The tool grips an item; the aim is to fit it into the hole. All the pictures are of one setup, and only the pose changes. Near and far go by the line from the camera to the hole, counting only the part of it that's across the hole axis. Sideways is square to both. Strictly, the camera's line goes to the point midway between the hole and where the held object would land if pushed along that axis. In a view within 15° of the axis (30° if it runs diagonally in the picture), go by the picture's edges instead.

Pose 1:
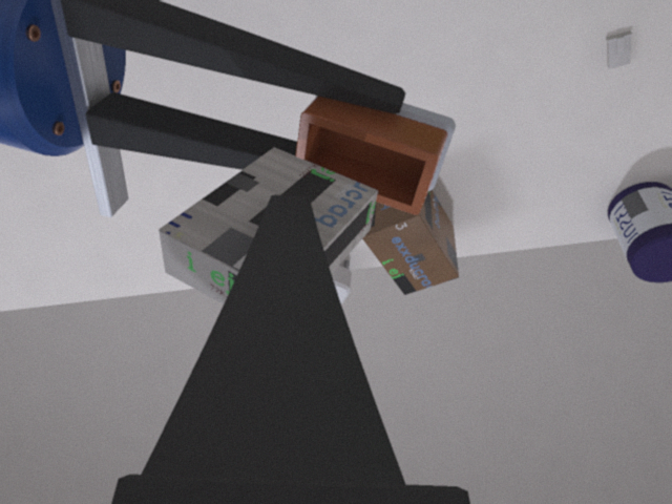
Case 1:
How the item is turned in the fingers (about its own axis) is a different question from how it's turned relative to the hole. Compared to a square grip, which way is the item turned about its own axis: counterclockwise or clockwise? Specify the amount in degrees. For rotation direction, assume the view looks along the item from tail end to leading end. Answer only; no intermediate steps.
counterclockwise, 2.4°
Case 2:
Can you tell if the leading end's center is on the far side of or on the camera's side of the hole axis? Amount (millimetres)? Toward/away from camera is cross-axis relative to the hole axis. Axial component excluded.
far side, 4.3 mm
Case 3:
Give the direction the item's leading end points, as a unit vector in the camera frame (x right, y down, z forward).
[0.49, -0.54, 0.68]

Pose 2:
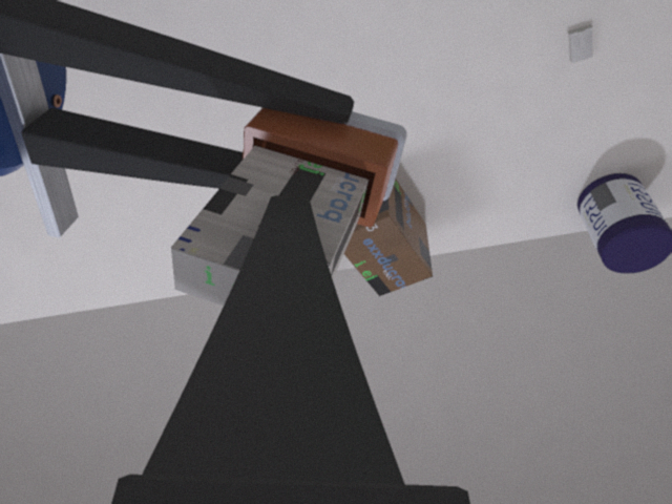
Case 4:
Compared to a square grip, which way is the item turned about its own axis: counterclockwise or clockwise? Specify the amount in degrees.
0.0°
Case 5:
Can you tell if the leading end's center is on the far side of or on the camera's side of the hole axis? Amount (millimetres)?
0.0 mm
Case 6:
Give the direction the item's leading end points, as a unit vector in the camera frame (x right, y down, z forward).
[0.28, -0.63, 0.72]

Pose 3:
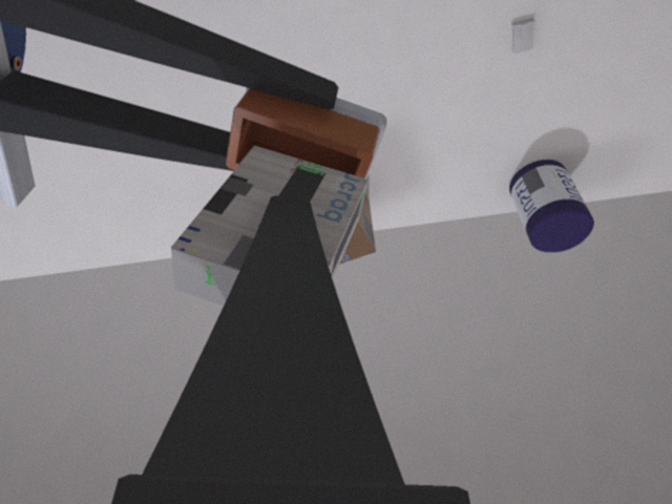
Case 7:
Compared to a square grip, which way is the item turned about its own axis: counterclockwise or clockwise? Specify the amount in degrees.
0.0°
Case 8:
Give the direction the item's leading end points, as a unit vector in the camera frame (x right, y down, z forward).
[0.28, -0.63, 0.72]

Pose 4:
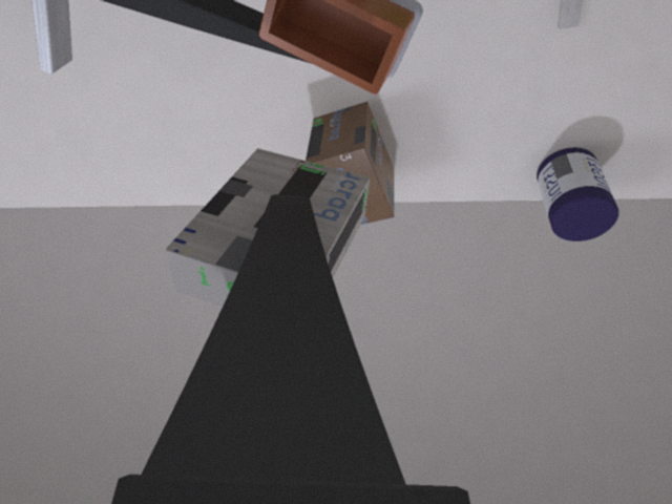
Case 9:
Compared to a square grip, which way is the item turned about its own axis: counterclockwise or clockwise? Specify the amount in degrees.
counterclockwise, 4.5°
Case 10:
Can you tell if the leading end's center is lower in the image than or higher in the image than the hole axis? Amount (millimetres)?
lower, 30.6 mm
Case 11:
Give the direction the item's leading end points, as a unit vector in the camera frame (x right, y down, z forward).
[0.34, -0.63, 0.70]

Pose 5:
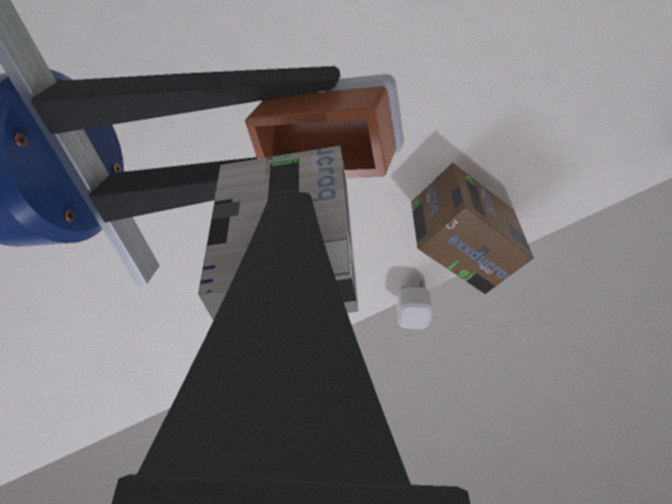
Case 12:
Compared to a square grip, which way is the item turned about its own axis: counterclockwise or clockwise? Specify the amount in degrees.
counterclockwise, 17.8°
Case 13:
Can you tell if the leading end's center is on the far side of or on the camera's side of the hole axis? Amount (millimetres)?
far side, 1.8 mm
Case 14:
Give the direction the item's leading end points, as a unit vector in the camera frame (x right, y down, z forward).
[-0.04, -0.73, 0.68]

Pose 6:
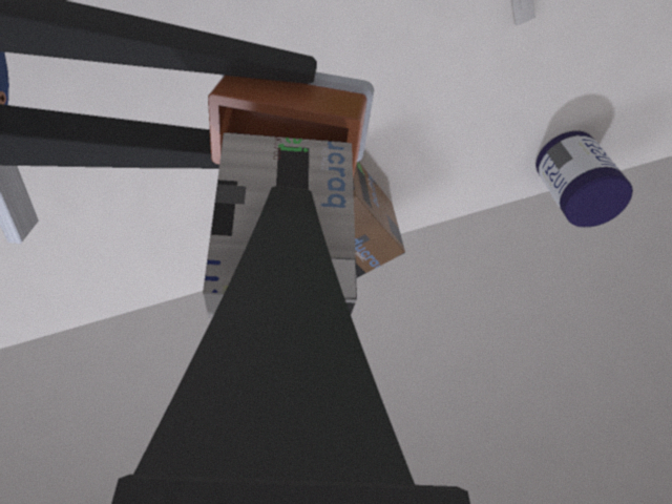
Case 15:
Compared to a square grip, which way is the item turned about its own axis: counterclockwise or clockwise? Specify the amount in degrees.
counterclockwise, 1.7°
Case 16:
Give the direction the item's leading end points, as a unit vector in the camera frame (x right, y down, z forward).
[-0.01, -0.86, 0.51]

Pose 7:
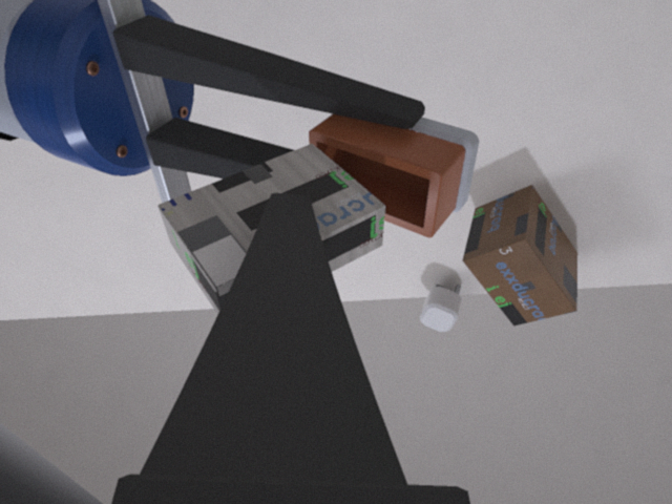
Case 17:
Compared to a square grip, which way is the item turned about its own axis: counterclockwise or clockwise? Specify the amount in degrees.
counterclockwise, 3.8°
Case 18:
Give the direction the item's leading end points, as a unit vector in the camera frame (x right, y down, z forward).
[0.82, -0.42, 0.39]

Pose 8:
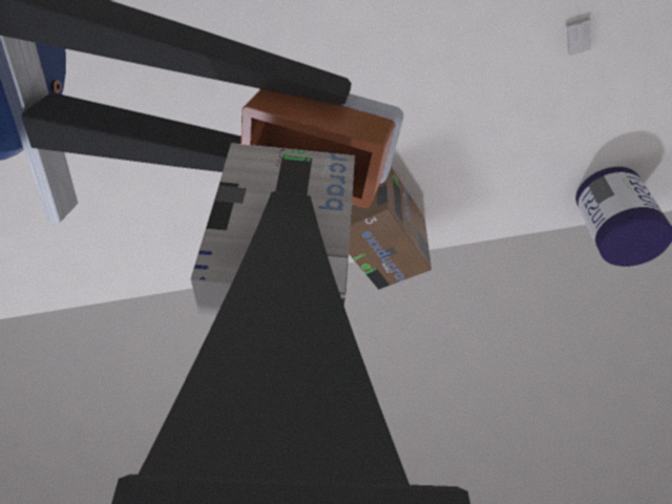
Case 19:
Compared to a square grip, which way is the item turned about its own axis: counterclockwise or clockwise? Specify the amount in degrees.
counterclockwise, 3.7°
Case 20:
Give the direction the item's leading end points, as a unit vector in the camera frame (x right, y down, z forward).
[0.06, -0.77, 0.63]
